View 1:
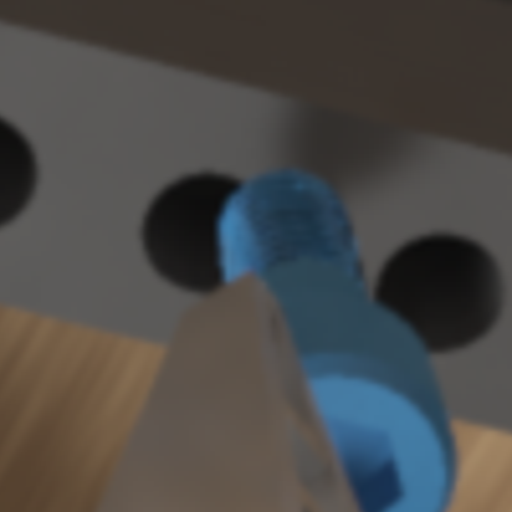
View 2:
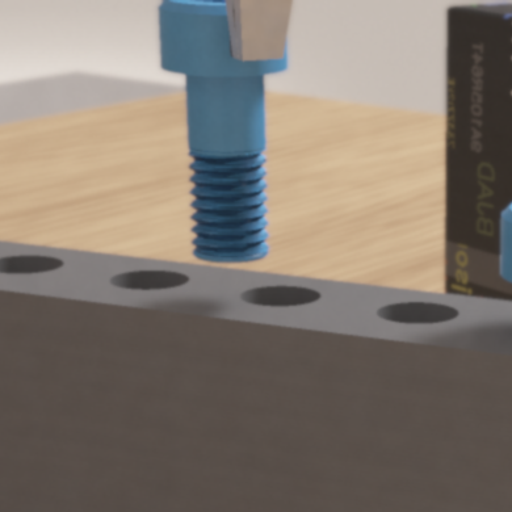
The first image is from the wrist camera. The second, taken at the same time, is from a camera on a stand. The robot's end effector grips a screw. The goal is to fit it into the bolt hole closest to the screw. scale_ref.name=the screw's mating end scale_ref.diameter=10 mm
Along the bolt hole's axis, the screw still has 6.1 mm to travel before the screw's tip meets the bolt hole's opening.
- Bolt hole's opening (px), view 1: (207,233)
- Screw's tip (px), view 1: (284,226)
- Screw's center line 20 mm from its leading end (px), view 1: (312,371)
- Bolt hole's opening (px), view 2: (280,295)
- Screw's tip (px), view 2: (230,254)
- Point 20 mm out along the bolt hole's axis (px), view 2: (276,141)
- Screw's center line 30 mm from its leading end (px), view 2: (222,13)
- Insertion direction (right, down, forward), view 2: [-0.03, 0.93, 0.36]
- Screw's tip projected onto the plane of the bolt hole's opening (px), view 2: (232,301)
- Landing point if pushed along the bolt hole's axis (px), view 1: (277,189)

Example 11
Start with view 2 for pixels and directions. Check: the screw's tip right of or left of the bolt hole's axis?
Left

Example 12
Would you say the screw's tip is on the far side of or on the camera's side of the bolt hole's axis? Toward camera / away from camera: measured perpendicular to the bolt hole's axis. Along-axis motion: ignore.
Camera's side

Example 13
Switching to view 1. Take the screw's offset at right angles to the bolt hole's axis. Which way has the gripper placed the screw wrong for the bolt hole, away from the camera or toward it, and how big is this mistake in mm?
Toward the camera, 3 mm.

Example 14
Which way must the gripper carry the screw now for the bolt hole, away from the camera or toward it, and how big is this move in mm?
Away from the camera, 3 mm.

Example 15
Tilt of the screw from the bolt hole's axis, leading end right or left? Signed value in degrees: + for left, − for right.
0
